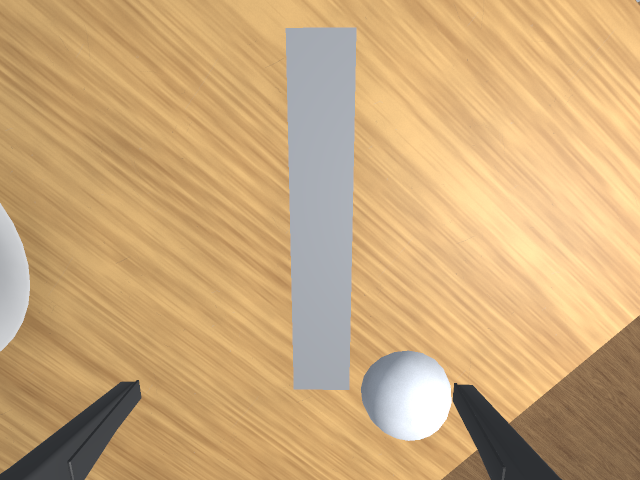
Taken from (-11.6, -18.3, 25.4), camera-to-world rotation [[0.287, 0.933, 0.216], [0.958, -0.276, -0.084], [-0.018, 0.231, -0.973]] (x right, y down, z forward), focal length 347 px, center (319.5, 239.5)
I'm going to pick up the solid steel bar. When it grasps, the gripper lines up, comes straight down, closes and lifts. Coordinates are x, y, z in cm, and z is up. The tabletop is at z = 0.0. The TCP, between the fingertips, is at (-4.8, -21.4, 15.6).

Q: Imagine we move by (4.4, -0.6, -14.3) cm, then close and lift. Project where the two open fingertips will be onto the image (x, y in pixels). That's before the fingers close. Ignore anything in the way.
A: (254, 316) and (389, 317)

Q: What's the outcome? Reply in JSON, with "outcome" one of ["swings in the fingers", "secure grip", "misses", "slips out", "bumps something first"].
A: {"outcome": "swings in the fingers"}

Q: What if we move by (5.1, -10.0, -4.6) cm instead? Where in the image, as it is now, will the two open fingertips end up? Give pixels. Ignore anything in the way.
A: (48, 461) and (246, 464)

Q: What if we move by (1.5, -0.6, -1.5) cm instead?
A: (162, 399) and (431, 402)
